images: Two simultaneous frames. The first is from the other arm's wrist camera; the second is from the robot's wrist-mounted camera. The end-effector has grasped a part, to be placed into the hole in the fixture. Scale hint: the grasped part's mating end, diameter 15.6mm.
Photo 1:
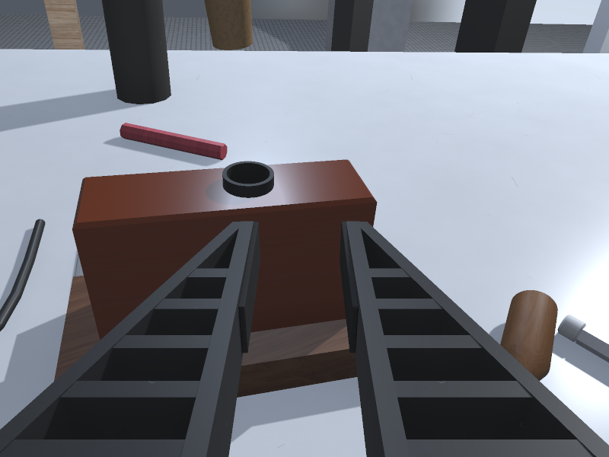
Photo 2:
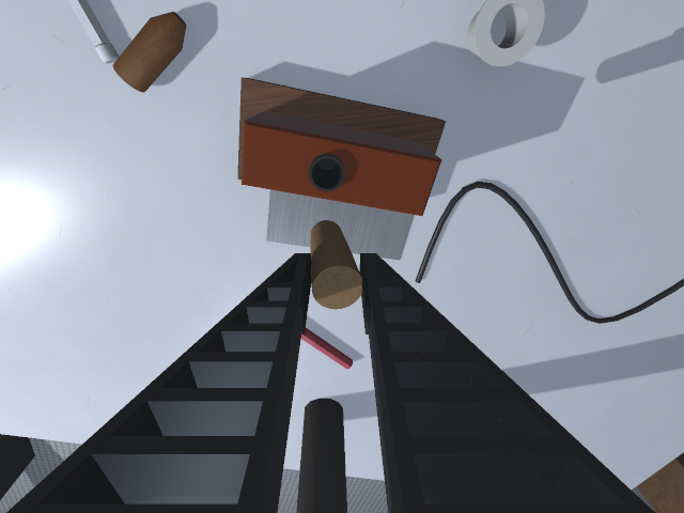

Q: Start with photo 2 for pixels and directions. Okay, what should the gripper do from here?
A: Swing the part's rear end 6° left, pivoting on its tip. Move the part 15 mm toward the camera. Then guide it straight in.
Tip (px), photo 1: (232, 43)
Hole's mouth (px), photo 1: (248, 173)
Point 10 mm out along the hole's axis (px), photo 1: (248, 148)
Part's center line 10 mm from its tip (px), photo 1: (229, 12)
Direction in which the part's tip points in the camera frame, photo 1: [0.03, 0.79, 0.62]
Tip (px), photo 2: (326, 234)
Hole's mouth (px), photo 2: (326, 174)
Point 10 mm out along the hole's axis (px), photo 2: (326, 179)
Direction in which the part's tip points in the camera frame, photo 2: [-0.12, -0.47, 0.87]
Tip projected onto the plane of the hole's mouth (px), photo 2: (326, 202)
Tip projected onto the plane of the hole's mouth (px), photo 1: (235, 155)
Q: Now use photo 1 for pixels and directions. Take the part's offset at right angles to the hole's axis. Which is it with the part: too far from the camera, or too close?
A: Too far from the camera, 15 mm.
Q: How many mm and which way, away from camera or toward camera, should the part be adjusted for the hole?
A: 15 mm toward the camera.
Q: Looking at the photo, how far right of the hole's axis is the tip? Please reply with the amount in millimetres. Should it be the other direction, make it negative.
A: -5
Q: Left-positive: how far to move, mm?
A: -5 mm
